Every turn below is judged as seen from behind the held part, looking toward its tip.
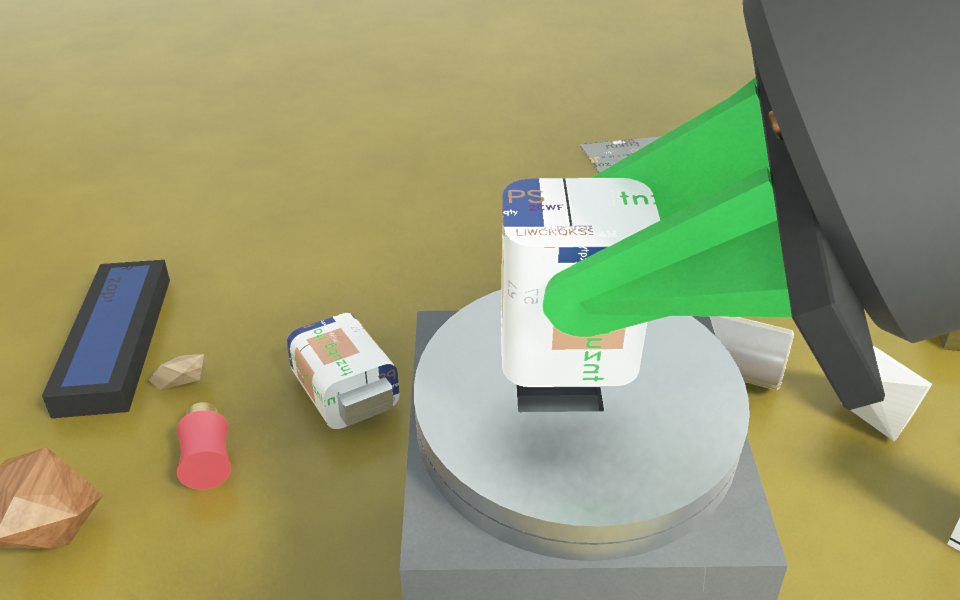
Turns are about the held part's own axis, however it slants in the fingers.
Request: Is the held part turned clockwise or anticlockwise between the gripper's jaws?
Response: Anticlockwise

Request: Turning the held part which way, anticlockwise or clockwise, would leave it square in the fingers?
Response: Clockwise
